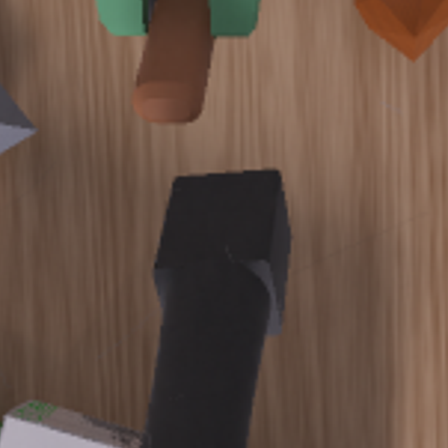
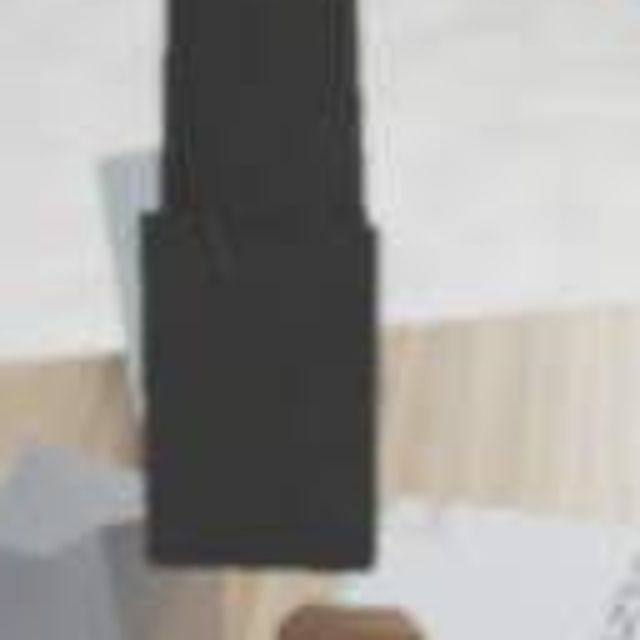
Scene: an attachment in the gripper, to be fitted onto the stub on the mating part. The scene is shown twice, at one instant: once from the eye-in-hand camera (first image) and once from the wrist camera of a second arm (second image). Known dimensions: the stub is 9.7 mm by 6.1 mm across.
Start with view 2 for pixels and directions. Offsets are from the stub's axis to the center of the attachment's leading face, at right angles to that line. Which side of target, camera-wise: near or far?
Far.
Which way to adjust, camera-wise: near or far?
Near.
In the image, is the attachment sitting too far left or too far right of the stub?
Left
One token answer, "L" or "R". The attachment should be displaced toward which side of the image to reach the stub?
R
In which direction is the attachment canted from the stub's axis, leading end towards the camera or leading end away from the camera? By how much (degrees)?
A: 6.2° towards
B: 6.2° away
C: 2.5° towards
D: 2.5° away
D
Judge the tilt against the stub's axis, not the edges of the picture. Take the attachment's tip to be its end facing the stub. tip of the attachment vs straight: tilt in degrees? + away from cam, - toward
+2.5°
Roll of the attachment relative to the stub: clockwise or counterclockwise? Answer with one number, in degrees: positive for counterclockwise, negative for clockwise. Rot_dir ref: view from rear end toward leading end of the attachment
6.0
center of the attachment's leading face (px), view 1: [233, 208]
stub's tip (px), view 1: [166, 109]
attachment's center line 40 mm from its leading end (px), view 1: [204, 384]
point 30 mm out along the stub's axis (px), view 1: [138, 240]
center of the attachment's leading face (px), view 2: [266, 564]
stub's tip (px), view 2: [351, 605]
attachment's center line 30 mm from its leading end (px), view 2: [263, 107]
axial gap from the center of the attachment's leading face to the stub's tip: 1.6 mm
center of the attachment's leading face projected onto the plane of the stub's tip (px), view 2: [267, 588]
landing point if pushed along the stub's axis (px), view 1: [234, 201]
